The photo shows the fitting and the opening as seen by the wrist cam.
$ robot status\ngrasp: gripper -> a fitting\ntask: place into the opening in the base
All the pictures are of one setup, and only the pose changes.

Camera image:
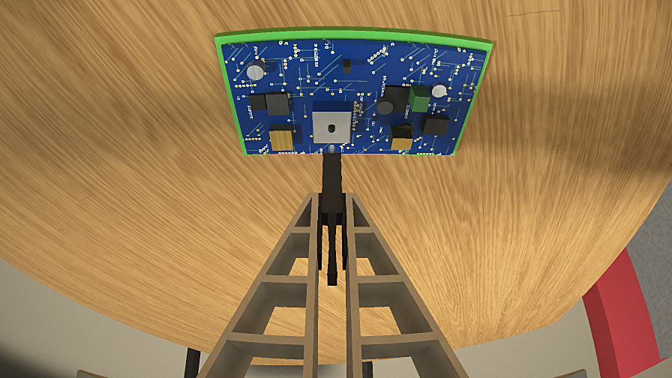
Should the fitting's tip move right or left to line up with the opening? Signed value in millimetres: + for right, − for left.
0.0
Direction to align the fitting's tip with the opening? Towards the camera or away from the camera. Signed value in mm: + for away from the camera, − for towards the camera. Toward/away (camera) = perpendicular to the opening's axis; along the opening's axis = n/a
0.0
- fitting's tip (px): x=331, y=148

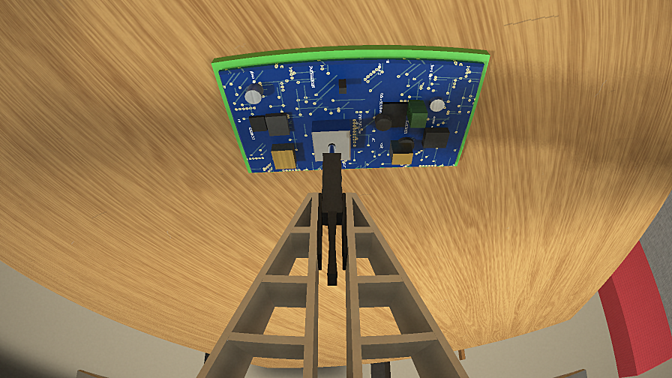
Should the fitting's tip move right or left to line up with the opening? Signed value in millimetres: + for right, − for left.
0.0
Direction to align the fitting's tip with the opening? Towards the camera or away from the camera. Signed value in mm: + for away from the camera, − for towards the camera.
6.0
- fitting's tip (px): x=331, y=148

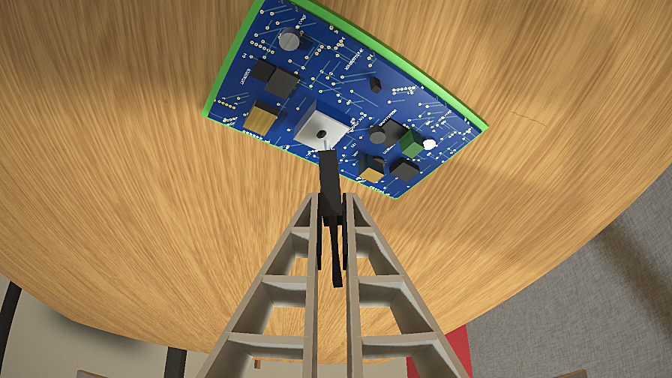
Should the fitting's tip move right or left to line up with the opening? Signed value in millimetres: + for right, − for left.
-1.9
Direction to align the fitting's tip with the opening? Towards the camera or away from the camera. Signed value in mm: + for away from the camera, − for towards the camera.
-1.2
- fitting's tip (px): x=326, y=143

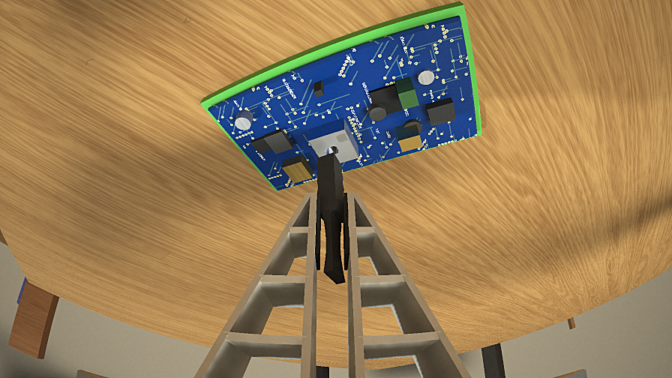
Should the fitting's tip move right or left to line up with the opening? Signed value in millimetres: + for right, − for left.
1.8
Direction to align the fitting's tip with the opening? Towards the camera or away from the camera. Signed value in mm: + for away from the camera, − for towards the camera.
4.0
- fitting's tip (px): x=329, y=150

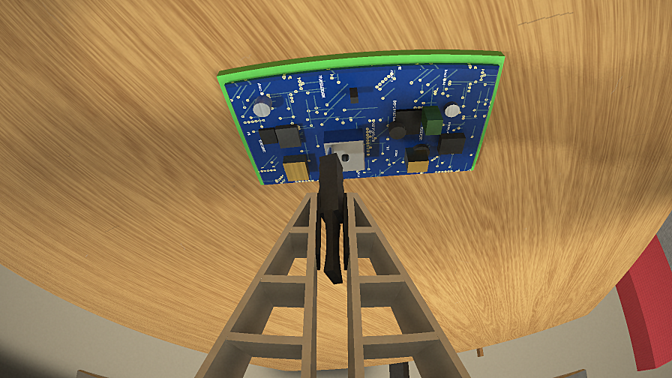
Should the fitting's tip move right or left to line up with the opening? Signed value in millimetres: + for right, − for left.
5.0
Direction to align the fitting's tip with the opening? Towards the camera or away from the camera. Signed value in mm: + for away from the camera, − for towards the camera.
5.1
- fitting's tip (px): x=330, y=150

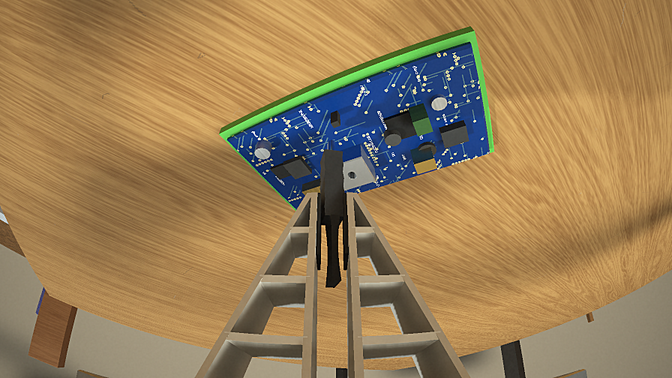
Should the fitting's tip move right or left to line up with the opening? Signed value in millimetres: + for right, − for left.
7.1
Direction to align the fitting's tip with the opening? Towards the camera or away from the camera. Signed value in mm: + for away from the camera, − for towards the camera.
17.2
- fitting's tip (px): x=331, y=143

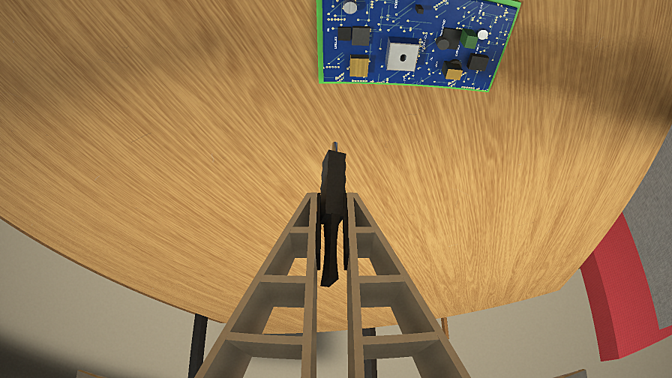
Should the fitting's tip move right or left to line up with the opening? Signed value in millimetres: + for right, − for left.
32.0
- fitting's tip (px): x=334, y=145

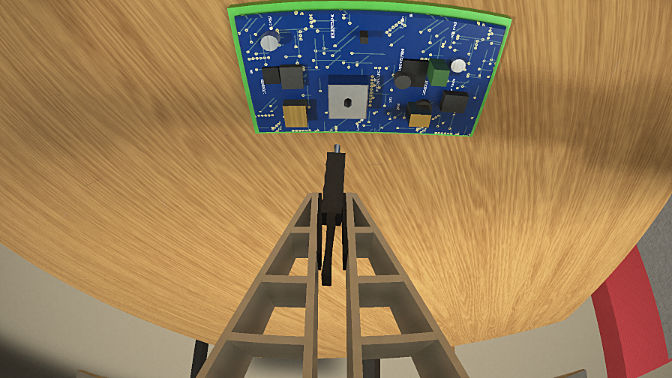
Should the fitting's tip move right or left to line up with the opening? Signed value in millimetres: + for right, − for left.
3.8
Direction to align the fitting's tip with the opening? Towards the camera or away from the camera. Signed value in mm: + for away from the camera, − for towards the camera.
-8.7
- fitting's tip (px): x=337, y=147
